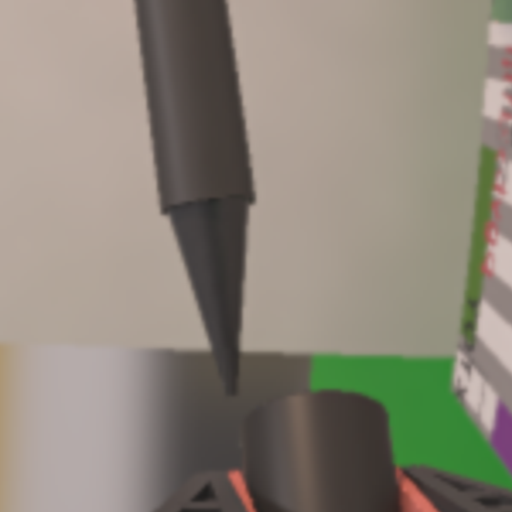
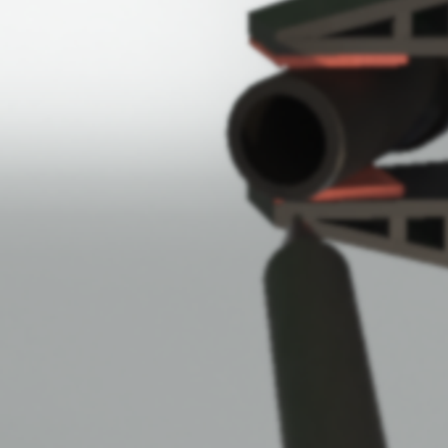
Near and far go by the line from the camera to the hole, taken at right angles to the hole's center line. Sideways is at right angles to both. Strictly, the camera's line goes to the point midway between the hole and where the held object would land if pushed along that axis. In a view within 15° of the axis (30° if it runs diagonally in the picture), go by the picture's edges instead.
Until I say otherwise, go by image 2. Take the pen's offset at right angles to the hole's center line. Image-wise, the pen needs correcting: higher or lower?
Higher

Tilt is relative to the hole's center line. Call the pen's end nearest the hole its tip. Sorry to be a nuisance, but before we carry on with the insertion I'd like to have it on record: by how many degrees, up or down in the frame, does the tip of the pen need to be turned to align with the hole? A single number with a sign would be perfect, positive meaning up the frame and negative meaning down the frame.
-19°

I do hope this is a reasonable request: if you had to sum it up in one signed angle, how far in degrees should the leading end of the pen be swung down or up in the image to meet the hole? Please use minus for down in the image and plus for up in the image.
-19°

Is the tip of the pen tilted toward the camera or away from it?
away
